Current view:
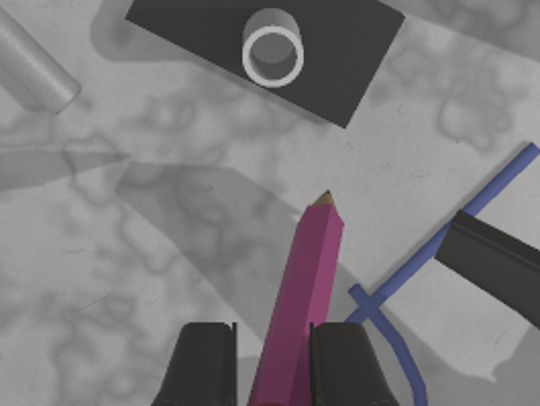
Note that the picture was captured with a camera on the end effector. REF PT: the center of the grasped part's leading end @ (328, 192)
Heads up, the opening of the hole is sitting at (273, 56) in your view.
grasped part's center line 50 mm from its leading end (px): (307, 283)
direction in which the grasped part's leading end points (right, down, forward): [0.13, -0.34, 0.93]
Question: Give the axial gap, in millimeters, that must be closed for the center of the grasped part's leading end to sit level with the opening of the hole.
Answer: Hard to tell when looking along the axis: probably 0 to 27 mm. A look from the side would help.
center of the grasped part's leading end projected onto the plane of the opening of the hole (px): (325, 180)
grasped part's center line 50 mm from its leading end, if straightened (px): (342, 265)
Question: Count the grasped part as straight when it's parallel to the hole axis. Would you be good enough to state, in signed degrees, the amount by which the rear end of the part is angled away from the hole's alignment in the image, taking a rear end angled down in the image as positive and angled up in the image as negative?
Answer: +4°
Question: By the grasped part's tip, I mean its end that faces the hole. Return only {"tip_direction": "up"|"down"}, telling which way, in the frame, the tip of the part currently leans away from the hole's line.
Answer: {"tip_direction": "up"}
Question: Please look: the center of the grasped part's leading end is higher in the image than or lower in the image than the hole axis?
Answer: lower
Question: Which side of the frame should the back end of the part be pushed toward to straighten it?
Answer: Right
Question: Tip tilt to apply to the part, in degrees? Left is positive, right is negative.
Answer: +7°
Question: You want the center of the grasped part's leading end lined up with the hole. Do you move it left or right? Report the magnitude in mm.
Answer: left, 11.9 mm
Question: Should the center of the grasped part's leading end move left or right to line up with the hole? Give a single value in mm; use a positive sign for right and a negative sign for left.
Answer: -11.9
